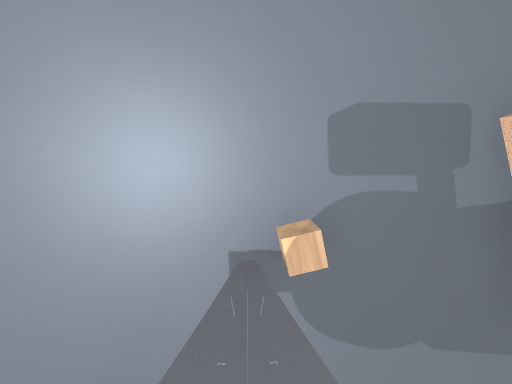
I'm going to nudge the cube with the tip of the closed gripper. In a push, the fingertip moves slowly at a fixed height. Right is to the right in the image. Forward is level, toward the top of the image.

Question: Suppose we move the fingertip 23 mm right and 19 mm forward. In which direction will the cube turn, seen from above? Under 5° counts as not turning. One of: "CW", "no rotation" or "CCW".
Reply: CW

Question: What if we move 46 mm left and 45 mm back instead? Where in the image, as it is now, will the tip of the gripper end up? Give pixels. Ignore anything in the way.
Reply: [169, 336]

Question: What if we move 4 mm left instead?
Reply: [239, 263]
